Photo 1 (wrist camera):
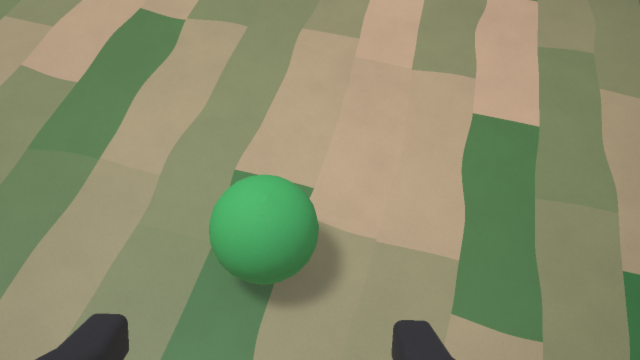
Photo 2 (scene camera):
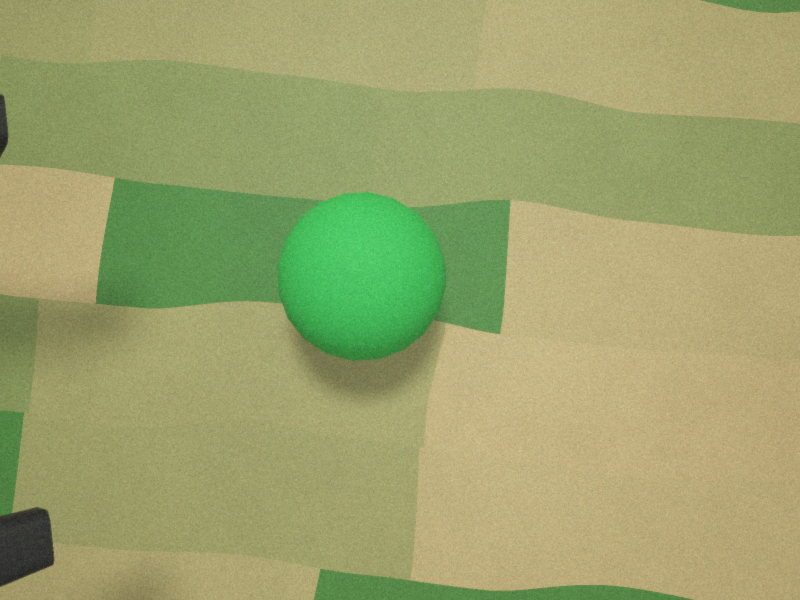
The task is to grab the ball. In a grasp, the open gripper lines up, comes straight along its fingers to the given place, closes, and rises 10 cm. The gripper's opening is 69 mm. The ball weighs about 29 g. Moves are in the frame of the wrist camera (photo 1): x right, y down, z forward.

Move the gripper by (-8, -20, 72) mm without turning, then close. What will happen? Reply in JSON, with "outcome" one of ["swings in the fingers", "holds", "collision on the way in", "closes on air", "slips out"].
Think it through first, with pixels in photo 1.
Open fingertips: (175, 230) and (347, 234)
Their height above the table: 27 mm
Way in: clear.
The fingers overlap it by 16 mm from their tips.
Width at the pads: 42 mm
Once gripped, the pads press on it about 15° from head-on.
Weight: about 29 g
Center of mass: (264, 229)
The pads can hold that.
Answer: {"outcome": "holds"}

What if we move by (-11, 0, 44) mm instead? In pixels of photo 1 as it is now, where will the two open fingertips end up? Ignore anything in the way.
(145, 296) and (344, 301)

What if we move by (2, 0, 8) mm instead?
(147, 326) and (396, 331)
